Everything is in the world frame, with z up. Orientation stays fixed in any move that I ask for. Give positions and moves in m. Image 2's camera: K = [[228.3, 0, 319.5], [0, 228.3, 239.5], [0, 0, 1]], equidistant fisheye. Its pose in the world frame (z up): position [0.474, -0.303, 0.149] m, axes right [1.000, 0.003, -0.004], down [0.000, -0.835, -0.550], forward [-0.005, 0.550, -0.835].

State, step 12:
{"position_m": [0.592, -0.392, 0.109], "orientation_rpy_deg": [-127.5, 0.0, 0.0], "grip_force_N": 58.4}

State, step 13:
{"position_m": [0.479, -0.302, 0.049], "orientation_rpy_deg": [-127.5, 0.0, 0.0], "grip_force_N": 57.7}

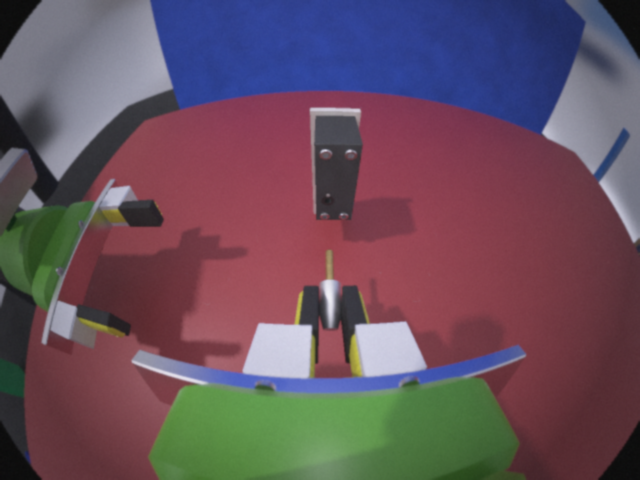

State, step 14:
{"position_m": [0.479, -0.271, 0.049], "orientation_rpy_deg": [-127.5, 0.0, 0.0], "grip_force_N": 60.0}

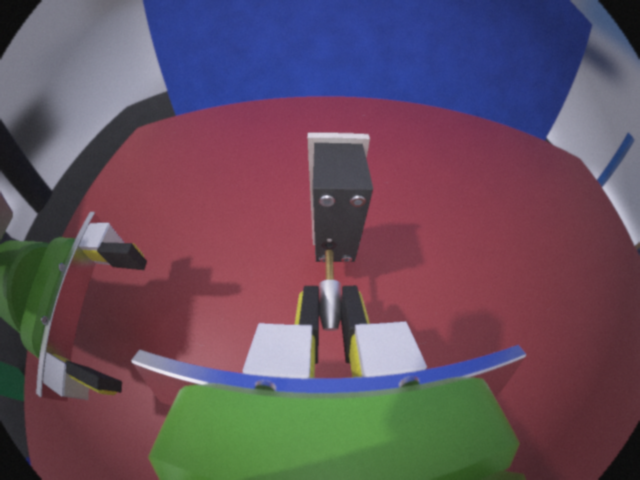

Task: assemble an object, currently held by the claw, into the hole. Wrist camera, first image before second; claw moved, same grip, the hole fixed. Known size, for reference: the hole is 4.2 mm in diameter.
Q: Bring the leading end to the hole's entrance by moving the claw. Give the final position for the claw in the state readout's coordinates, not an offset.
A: [0.479, -0.268, 0.049]
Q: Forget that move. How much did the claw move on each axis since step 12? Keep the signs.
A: [-0.113, 0.121, -0.060]
